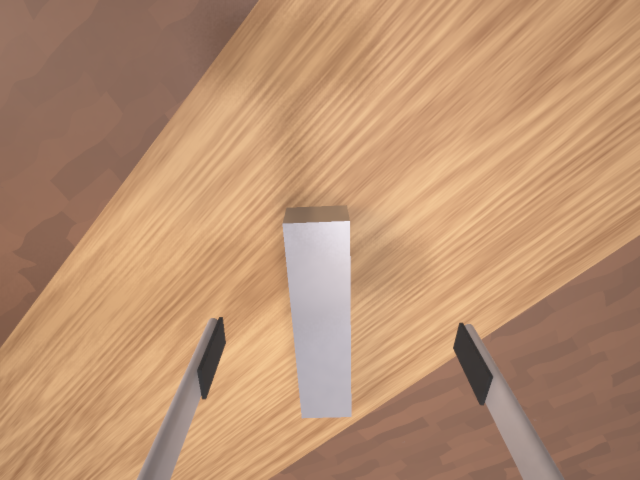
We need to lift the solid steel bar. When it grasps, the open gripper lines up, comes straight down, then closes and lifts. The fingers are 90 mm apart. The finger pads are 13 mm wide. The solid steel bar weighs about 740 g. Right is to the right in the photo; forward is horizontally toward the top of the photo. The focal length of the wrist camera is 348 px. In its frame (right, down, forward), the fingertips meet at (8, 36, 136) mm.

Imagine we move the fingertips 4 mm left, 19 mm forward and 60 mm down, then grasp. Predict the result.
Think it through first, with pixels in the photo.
Open fingertips: (241, 222) and (414, 227)
Their height above the table: 7 mm
Way in: clear.
The fingers overlap it by 14 mm from their tips.
Width at the pads: 32 mm
Once gripped, the pads press on it head-on.
Weight: about 740 g
Center of mass: (322, 322), 61 mm horizontally from the middle of where it's gripped
That's more twist than the pads can resist.
Answer: It swings in the fingers, since they grip too far from its center of mass.
